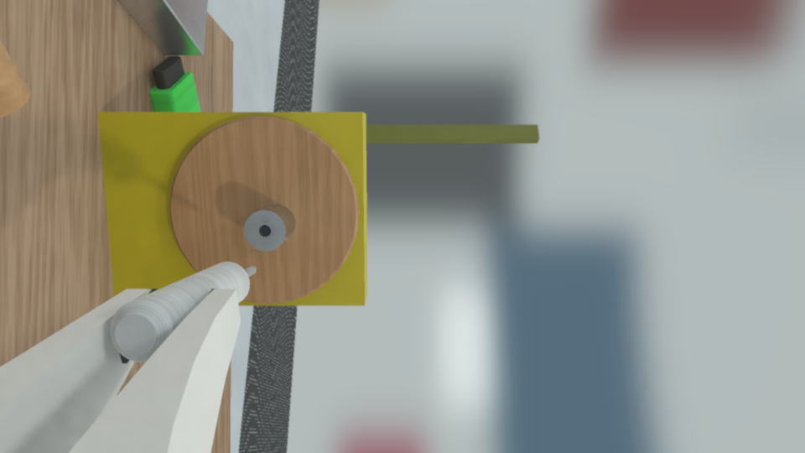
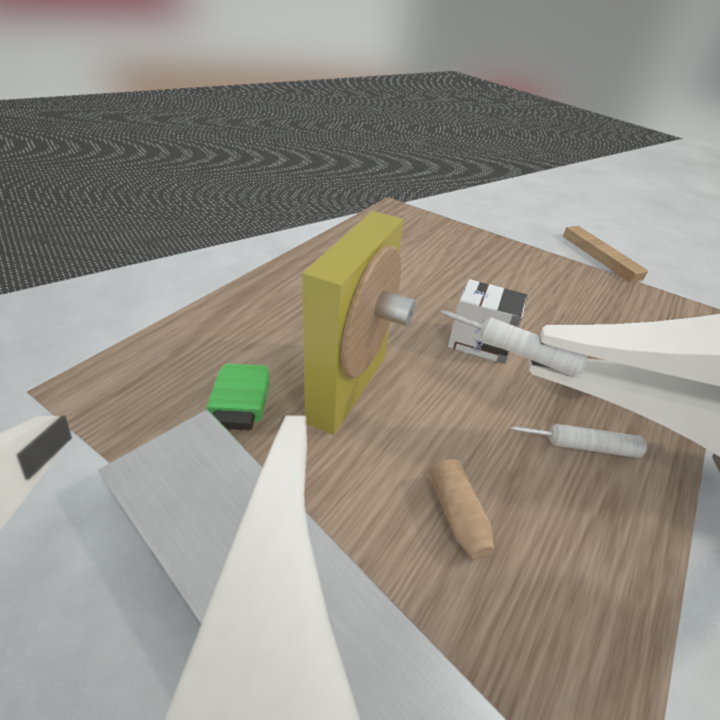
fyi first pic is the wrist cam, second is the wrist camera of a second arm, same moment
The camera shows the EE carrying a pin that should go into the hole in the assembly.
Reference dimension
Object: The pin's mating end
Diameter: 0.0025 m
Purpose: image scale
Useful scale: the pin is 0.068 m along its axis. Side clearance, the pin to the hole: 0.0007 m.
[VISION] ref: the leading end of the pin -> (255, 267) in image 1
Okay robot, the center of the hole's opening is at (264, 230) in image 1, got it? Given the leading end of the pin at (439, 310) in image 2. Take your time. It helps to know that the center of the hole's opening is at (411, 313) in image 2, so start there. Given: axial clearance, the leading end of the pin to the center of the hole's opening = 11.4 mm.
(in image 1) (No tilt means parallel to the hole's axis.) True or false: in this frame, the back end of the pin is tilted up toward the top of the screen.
True
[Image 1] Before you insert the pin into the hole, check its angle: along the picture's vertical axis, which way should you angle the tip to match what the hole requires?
Up
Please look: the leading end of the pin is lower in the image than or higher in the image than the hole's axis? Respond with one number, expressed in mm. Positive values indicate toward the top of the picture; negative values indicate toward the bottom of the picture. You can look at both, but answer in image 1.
-9.2
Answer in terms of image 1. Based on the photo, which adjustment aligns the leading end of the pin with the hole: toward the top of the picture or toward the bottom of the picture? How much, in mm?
9.2 mm up
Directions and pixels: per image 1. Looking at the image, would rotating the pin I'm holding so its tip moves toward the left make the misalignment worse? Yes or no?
No
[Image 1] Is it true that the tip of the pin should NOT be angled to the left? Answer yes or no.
no
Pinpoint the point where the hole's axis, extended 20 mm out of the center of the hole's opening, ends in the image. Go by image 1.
(247, 243)
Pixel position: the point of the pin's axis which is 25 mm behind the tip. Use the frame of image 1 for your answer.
(225, 284)
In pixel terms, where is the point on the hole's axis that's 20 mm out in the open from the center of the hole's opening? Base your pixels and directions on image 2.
(451, 326)
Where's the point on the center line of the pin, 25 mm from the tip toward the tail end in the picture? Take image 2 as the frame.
(489, 330)
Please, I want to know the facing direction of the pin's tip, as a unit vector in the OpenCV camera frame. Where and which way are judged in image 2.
[-0.87, -0.39, 0.30]
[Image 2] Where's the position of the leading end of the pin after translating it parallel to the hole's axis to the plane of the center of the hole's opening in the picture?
(417, 304)
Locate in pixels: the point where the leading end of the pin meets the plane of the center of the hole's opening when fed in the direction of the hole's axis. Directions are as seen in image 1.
(265, 259)
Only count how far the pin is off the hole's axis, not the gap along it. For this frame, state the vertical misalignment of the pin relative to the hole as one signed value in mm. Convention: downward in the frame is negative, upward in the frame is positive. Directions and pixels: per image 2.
+5.1 mm
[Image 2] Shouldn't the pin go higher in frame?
No
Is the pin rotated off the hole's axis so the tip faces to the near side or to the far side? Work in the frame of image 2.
far side
